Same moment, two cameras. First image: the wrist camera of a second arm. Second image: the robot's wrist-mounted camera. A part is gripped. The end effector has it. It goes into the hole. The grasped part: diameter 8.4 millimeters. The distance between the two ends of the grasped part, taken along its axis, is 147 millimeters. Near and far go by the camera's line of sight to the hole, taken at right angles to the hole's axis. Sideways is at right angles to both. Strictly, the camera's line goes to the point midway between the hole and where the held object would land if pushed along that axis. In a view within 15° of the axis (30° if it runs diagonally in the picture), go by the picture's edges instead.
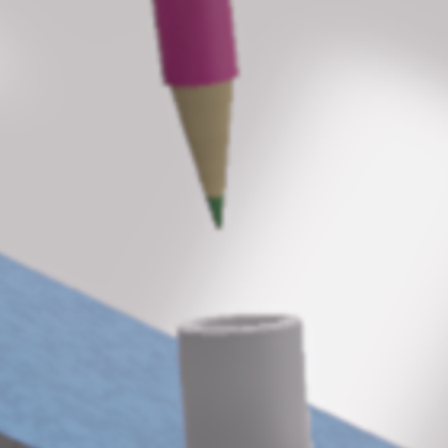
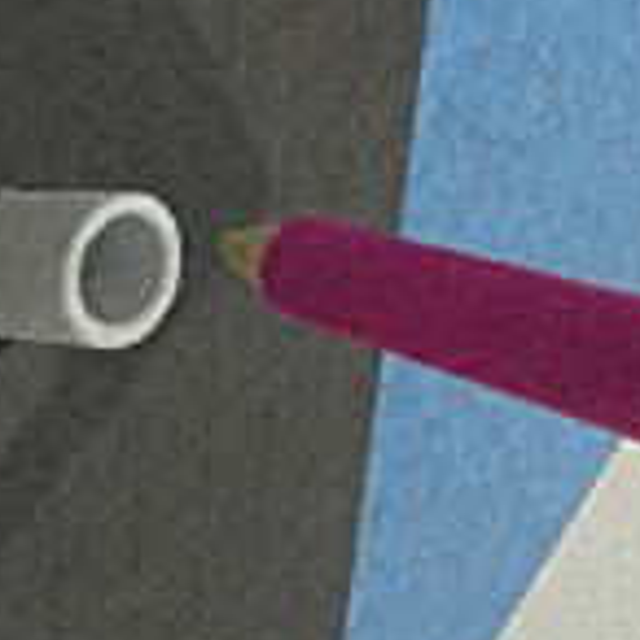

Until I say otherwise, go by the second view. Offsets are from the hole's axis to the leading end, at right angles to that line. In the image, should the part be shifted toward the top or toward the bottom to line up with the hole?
Toward the bottom
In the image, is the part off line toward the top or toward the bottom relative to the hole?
Toward the top
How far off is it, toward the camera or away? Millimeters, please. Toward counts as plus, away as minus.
-1 mm
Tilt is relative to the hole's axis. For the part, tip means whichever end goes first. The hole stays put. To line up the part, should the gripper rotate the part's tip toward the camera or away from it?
Rotate the tip 13.3° toward the camera.
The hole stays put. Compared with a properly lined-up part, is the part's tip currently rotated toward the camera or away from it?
The tip is rotated 13.3° away from the camera.
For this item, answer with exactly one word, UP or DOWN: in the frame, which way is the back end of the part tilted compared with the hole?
DOWN
